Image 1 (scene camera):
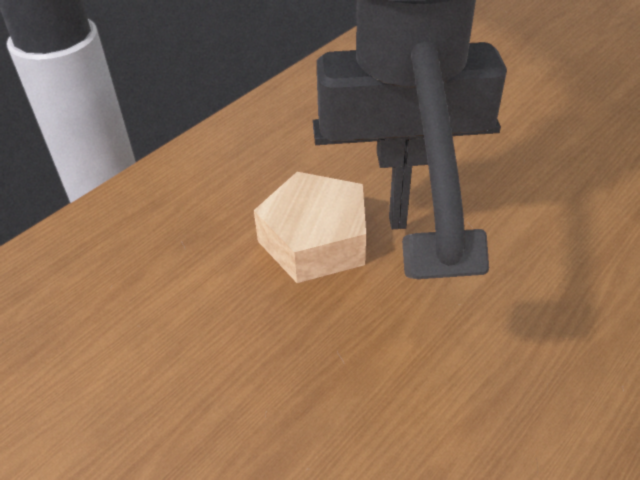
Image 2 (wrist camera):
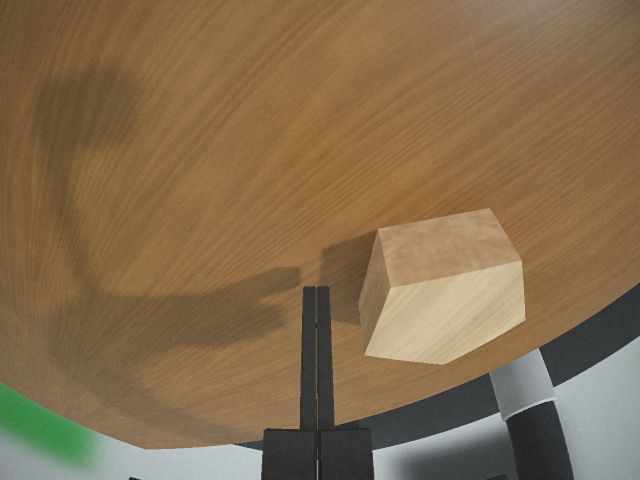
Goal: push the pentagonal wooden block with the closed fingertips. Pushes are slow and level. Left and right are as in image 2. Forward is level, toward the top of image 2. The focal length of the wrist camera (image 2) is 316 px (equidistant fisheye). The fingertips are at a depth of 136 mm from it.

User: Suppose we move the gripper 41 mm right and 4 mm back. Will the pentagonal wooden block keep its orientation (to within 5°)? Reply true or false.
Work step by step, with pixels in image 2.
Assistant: The push goes from (316, 294) to (406, 297).
In image 2, it goes mostly right.
The center of mass is at (443, 296).
The push's line passes through the center of mass.
Pushing right, through the center of mass, slides it with almost no turn.
Answer: true
